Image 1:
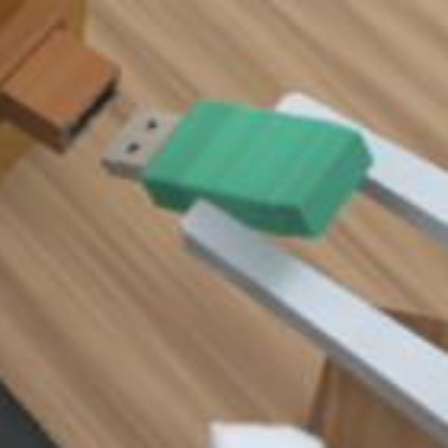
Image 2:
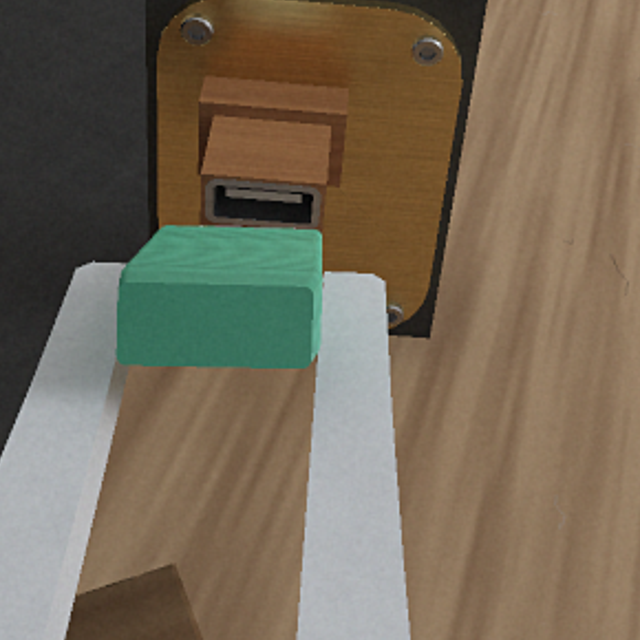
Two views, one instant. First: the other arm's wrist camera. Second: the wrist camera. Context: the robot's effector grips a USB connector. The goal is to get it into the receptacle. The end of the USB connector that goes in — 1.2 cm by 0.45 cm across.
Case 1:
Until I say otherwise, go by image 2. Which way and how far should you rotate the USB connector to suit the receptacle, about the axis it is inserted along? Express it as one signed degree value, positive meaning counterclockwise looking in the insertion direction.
-2.9°
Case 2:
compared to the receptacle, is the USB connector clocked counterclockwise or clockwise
counterclockwise
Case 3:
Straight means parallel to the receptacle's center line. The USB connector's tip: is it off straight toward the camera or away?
Away, by 31.5°.
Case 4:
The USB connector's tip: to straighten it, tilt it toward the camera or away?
Toward, by 31.5°.
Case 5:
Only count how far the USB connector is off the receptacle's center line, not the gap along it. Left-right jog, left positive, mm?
-1 mm
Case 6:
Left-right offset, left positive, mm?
1 mm
